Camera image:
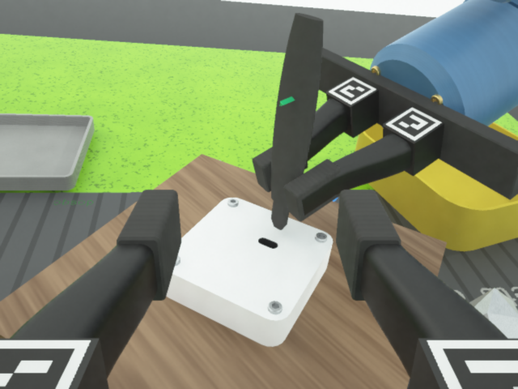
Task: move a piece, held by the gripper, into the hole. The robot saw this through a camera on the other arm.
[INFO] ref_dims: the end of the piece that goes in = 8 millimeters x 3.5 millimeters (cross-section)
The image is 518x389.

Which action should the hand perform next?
Twist the piece 13° counterclockwise, as seen from its back end. Shift the piece 3.3 mm left and 8.5 mm towards the camera. Then push it straight in.
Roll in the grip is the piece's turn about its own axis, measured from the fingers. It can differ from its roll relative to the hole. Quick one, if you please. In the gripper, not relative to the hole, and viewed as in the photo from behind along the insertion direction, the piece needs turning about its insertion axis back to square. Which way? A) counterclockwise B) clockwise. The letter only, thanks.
B
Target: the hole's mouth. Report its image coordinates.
(268, 243)
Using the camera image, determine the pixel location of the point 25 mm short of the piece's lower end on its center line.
(285, 179)
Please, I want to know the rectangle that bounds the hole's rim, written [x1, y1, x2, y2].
[258, 238, 277, 248]
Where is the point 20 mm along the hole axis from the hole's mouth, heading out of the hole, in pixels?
(273, 204)
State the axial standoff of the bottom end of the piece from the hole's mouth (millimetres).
2.3
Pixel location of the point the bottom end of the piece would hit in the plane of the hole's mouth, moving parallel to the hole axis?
(277, 231)
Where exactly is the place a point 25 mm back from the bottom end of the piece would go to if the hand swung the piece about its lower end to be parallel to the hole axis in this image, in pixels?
(285, 179)
